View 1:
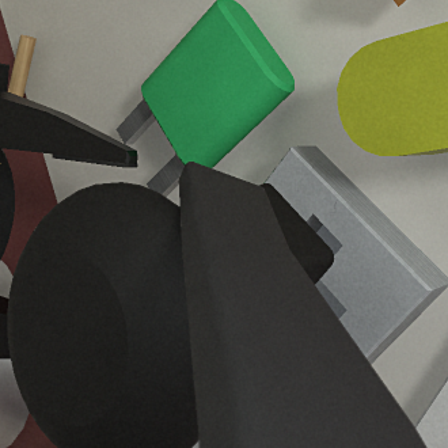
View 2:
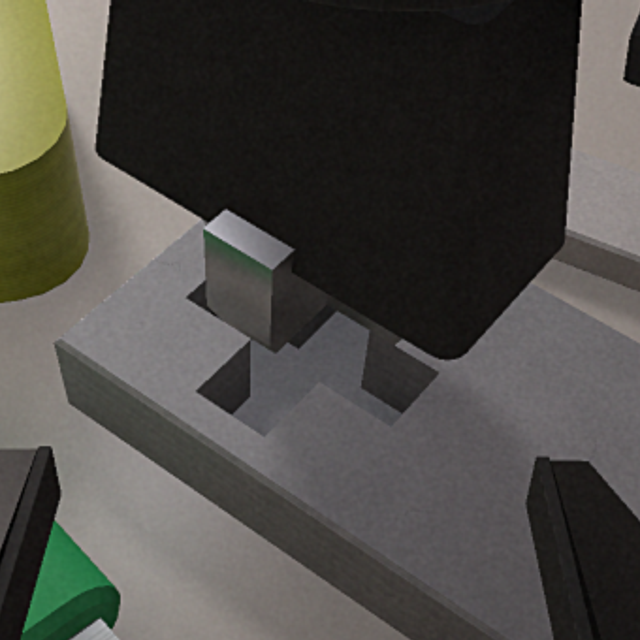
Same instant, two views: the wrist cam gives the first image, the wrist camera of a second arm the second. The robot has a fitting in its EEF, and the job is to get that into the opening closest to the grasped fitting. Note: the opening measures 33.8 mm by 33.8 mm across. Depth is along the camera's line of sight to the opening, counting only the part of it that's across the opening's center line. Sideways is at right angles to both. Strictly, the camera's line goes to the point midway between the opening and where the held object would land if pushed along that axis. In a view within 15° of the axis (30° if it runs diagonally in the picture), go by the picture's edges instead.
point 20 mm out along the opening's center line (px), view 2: (320, 217)
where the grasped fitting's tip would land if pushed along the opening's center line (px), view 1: (291, 276)
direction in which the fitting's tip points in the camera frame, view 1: [0.65, 0.01, 0.76]
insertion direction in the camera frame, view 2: [-0.05, 0.49, 0.87]
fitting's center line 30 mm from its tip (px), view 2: (339, 43)
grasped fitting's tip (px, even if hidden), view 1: (268, 282)
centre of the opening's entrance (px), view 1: (289, 274)
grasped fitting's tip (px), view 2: (319, 269)
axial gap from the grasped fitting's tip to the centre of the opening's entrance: 11.1 mm
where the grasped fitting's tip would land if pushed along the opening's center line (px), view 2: (314, 331)
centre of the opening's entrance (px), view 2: (310, 334)
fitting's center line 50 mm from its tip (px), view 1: (130, 320)
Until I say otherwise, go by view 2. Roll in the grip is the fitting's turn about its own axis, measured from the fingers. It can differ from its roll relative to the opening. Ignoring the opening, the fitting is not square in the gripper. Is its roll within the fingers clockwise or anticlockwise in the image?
Clockwise
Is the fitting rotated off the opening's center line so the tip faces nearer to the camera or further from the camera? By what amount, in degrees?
0°
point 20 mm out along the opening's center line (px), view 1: (246, 285)
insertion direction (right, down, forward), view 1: [0.65, 0.01, 0.76]
